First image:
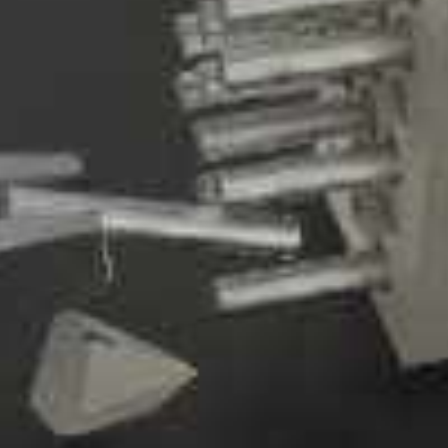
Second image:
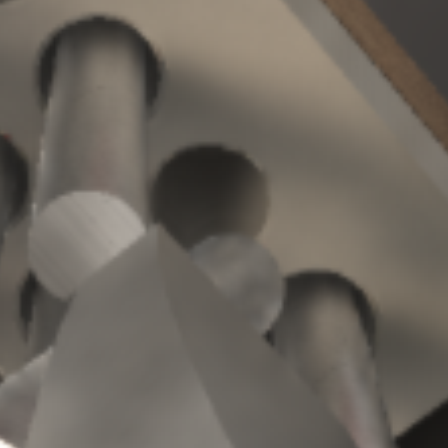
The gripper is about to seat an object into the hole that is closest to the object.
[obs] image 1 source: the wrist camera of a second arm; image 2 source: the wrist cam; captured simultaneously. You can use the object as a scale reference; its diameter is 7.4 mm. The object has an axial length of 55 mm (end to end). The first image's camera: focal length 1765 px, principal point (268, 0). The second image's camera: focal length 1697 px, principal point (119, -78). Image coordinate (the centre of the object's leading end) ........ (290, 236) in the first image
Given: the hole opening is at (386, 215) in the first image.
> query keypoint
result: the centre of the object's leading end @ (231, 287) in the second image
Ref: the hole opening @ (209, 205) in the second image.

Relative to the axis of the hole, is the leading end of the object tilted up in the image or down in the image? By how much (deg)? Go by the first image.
Down, 15°
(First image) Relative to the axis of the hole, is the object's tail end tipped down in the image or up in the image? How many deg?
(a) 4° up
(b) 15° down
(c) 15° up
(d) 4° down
c
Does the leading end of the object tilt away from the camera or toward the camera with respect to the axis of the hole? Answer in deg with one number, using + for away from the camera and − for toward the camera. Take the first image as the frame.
15
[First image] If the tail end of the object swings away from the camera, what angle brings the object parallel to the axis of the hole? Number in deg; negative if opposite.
15
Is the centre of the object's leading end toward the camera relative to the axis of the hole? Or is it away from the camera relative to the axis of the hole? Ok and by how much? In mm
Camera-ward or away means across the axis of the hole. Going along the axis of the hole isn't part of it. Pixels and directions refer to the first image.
Toward, 2.0 mm
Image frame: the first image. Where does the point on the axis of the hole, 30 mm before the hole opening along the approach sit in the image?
(231, 244)
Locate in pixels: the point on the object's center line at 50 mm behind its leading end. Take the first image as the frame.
(30, 209)
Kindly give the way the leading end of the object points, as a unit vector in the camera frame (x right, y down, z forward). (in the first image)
[0.89, 0.15, 0.42]
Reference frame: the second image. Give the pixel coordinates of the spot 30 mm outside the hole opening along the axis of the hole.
(229, 390)
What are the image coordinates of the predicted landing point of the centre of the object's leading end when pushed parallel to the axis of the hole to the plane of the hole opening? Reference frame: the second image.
(218, 181)
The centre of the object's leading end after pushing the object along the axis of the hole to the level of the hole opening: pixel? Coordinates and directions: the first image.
(390, 217)
